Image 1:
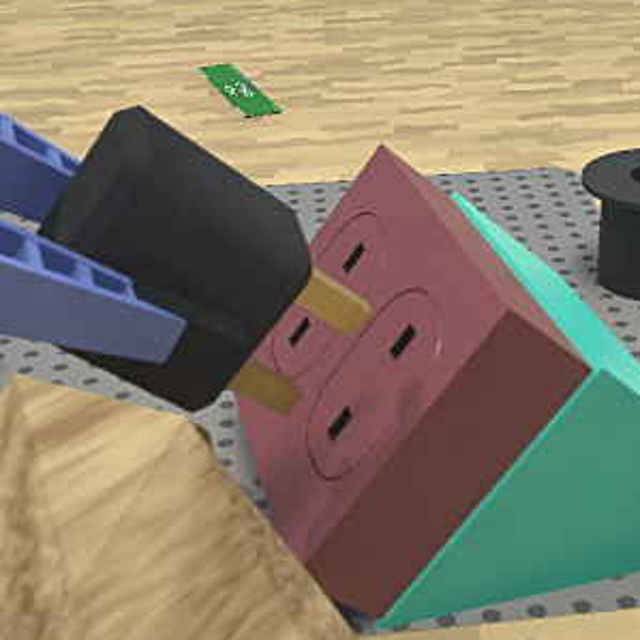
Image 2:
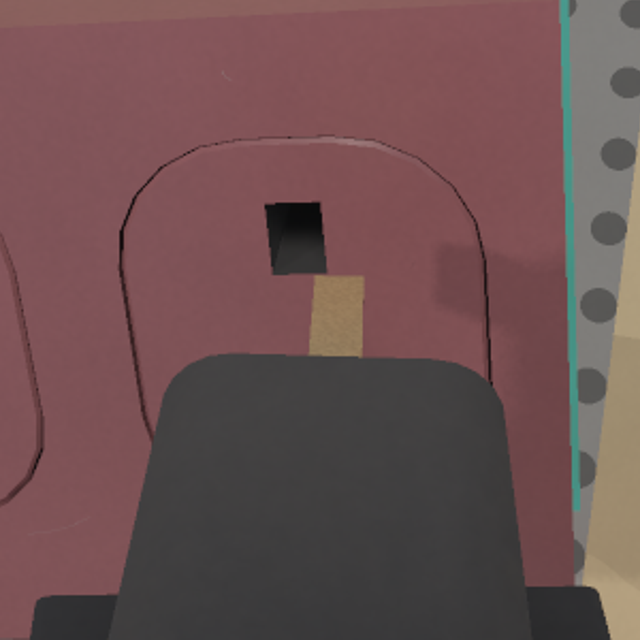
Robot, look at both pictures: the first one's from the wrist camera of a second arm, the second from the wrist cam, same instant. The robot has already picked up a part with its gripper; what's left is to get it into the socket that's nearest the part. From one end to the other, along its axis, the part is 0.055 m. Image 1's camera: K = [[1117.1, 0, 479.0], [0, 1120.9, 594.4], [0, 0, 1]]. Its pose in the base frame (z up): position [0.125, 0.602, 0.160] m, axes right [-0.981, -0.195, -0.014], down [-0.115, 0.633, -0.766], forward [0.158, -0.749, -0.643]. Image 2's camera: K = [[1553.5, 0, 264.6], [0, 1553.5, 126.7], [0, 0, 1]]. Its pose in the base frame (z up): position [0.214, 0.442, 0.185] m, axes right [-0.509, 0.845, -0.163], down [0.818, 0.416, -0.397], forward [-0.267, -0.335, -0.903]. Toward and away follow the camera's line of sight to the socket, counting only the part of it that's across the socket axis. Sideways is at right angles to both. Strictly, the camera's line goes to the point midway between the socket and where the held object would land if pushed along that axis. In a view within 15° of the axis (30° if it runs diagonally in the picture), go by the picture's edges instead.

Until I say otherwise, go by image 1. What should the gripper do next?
Swing the part's rear end 4 deg away from the camera, pivoting on its leading end. Turn it 5 deg counterclockwise, as seen from its rear end. Move the part 0.8 mm up in the image and 4.0 mm away from the camera. Then guide it straight in.
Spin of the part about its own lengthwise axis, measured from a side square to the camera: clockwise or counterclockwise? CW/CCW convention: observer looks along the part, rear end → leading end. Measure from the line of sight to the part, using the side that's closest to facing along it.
clockwise
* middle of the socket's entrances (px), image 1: (370, 383)
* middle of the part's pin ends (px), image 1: (327, 362)
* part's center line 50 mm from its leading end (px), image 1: (96, 227)
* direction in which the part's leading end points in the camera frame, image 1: [0.69, 0.32, 0.65]
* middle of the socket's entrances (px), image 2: (307, 341)
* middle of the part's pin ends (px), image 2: (337, 416)
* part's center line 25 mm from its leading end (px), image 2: (328, 619)
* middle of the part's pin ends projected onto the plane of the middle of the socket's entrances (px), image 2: (350, 337)
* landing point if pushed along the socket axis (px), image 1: (376, 391)
